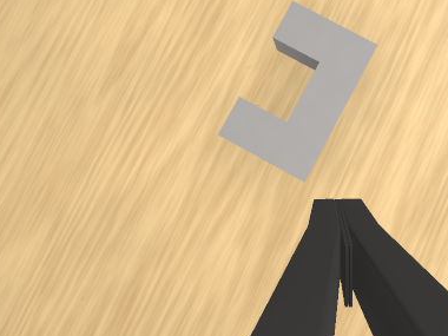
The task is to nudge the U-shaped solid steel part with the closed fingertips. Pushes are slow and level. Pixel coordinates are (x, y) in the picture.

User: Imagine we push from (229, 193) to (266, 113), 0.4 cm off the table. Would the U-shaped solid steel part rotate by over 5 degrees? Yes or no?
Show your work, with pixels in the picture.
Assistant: In the picture, it goes mostly up.
The center of mass is at (305, 95).
The push's line passes left of the center of mass.
Pushing up, left of the center of mass, turns it clockwise.
Answer: Yes
